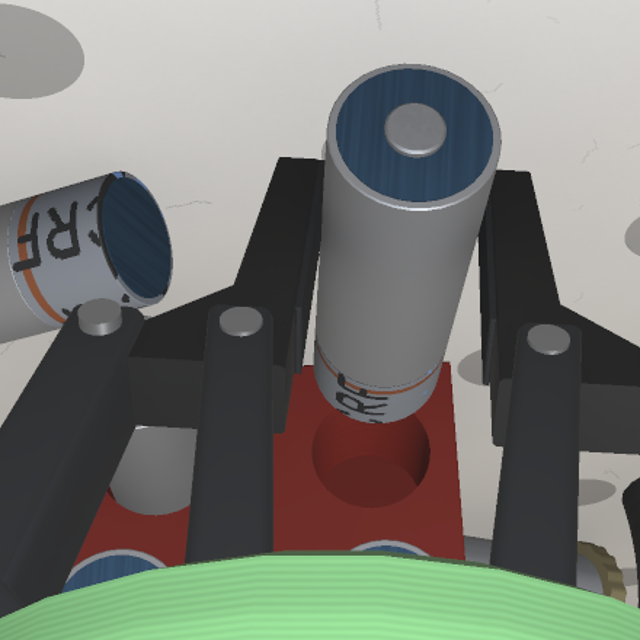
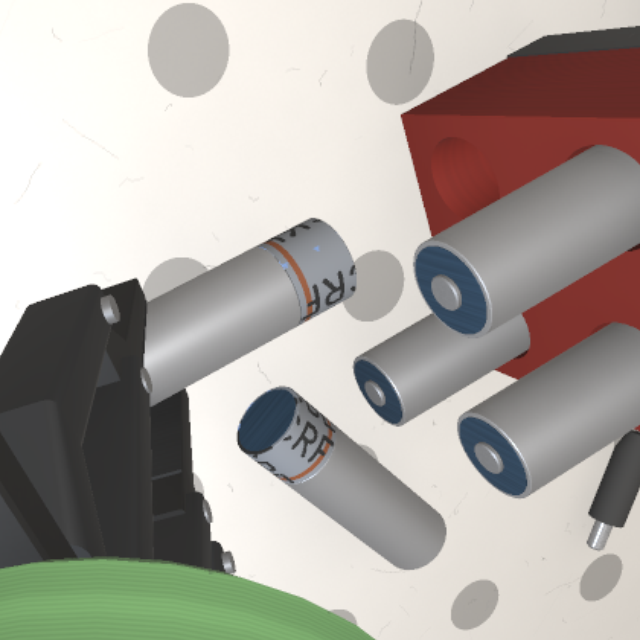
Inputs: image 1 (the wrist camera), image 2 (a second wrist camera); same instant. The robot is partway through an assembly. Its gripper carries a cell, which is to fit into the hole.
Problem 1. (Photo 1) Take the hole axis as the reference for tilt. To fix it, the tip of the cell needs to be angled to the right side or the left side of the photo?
It needs to be angled to the right side.

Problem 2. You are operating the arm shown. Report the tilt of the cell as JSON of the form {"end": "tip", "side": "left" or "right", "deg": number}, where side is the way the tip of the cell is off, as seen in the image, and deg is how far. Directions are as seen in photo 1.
{"end": "tip", "side": "left", "deg": 2}

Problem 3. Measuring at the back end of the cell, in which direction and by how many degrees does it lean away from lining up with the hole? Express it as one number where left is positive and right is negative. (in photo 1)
-2°

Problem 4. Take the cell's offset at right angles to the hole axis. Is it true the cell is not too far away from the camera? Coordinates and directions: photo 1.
Yes

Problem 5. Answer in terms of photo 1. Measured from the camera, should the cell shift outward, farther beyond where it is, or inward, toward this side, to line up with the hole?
Outward

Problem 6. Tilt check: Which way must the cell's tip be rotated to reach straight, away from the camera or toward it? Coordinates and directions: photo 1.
The tip must be rotated 2° toward the camera.

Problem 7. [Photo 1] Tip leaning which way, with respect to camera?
Away from the camera.

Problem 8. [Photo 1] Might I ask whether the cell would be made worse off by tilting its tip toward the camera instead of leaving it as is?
No
